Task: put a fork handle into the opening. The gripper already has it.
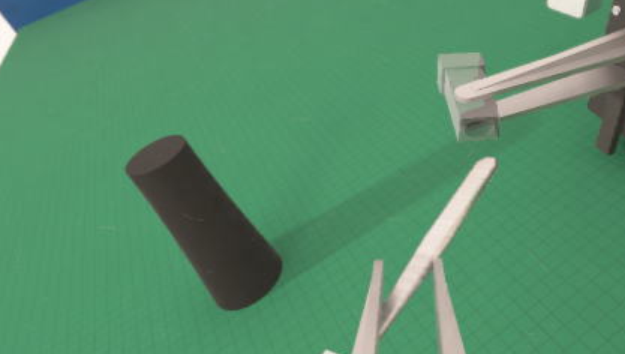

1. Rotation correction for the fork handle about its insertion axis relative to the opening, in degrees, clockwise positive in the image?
+17
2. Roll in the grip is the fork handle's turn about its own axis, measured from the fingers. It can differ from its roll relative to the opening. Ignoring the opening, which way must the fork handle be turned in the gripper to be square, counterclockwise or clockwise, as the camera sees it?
It must be turned clockwise in the gripper.
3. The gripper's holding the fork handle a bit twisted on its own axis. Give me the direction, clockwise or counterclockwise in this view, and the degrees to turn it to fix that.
Clockwise, 17°
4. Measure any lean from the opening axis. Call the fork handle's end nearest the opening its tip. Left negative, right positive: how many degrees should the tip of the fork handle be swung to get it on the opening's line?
-34°
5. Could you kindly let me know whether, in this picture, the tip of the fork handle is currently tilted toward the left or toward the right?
The tip is tilted toward the right.
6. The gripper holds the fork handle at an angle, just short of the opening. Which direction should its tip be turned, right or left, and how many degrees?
Left, 34 degrees
